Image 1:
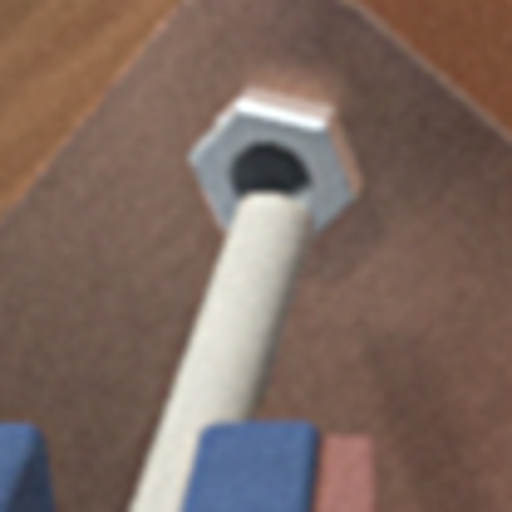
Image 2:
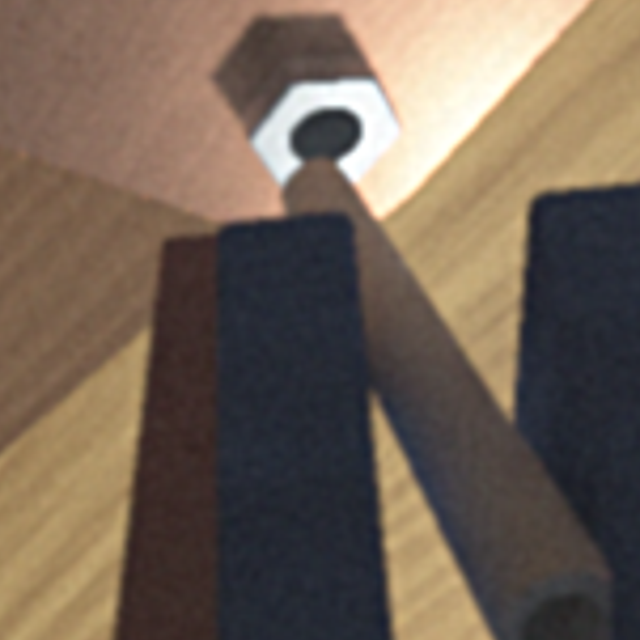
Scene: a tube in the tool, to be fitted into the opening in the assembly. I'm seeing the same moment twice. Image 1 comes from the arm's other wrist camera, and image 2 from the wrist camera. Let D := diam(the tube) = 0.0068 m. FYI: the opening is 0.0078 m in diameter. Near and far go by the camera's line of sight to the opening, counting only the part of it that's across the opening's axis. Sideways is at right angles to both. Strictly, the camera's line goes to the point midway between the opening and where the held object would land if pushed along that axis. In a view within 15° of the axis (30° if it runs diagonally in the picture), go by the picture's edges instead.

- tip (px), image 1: x=277, y=219
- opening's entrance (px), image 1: x=270, y=179
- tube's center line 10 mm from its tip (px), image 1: x=246, y=313
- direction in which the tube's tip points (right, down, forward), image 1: [0.18, -0.75, 0.63]
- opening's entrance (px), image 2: x=326, y=136
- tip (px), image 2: x=316, y=194
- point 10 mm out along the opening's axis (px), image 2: x=351, y=208
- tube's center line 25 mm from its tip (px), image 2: x=385, y=313
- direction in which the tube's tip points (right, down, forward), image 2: [-0.19, -0.40, 0.89]
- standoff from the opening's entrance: 7.3 mm
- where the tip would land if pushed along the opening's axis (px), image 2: x=300, y=141
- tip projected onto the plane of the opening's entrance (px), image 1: x=298, y=182
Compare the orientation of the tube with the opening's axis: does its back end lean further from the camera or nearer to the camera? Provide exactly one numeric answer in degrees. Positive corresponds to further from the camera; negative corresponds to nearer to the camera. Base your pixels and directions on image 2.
-22
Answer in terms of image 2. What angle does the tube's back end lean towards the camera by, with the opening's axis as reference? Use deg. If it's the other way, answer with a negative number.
+22
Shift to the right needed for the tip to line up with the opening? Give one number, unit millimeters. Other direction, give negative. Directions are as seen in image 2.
+2.6
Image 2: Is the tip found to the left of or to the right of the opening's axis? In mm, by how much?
2.6 mm left
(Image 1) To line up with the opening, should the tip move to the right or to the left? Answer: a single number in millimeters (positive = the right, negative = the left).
-2.3
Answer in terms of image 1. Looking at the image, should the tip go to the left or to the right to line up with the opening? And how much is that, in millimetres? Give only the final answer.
2.3 mm left
